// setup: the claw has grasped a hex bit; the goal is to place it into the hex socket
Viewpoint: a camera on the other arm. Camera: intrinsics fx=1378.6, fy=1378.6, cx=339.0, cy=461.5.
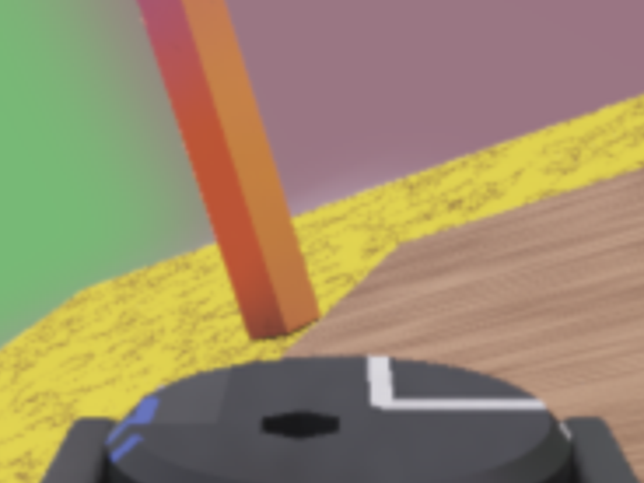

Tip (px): (284, 327)
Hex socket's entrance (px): (300, 424)
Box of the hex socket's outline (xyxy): [260, 411, 340, 438]
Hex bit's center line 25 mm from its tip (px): (189, 29)
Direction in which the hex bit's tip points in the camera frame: [0.28, 0.89, 0.36]
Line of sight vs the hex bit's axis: 75 degrees
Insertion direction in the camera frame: [0.00, 0.94, 0.34]
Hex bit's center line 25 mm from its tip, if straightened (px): (279, 14)
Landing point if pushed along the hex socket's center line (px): (285, 424)
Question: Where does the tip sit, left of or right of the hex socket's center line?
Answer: Left
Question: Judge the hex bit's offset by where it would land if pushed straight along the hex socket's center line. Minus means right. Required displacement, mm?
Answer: -1.3 mm
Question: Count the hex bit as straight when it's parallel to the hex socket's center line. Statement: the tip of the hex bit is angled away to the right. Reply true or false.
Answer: true
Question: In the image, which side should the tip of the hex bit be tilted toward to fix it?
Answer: Left
